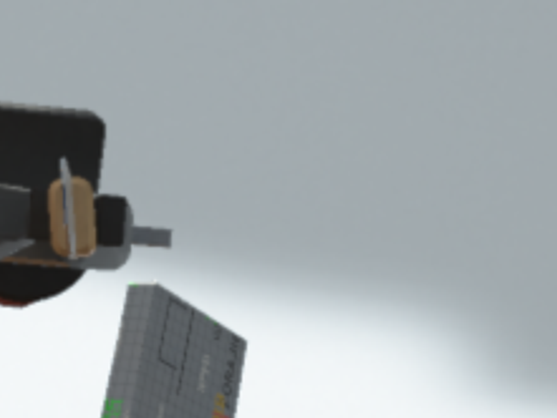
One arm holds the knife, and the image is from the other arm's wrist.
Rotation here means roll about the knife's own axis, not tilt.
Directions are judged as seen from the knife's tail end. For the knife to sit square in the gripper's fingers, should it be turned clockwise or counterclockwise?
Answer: counterclockwise
